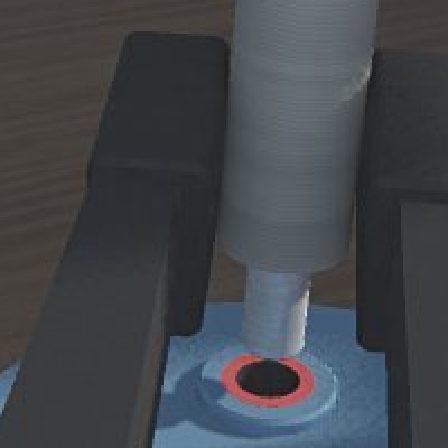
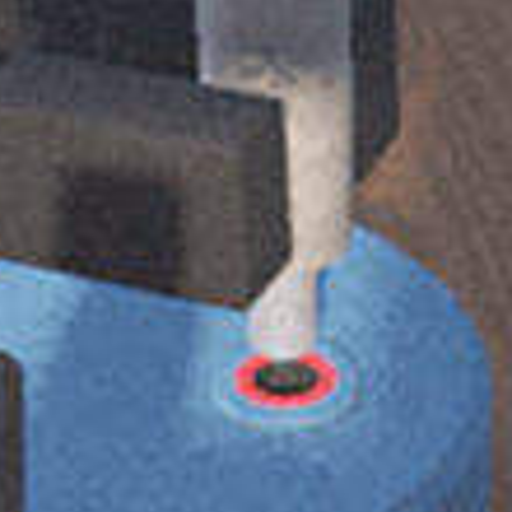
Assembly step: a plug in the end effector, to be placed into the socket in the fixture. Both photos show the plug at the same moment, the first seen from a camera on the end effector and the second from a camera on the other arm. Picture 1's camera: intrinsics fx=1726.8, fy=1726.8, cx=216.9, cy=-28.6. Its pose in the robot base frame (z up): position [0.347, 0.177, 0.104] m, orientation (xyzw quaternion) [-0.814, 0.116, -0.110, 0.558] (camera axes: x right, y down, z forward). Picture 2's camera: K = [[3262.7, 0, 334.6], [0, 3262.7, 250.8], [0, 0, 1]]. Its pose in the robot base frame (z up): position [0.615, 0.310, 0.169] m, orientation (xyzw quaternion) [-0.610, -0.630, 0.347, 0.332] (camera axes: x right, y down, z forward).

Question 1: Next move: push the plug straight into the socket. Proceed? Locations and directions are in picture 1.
Yes. It's lined up and straight, so slide it straight in.
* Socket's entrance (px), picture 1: (267, 379)
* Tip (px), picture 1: (271, 349)
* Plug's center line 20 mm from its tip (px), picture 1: (292, 144)
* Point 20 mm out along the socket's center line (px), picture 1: (281, 177)
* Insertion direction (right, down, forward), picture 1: [-0.05, 0.93, 0.35]
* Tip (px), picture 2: (283, 346)
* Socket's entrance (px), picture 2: (285, 377)
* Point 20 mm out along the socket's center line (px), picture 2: (282, 168)
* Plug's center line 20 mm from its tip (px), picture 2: (277, 137)
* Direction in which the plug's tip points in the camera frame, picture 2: [0.02, 0.83, 0.56]
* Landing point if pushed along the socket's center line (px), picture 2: (284, 378)
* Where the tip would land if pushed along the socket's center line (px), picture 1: (268, 380)
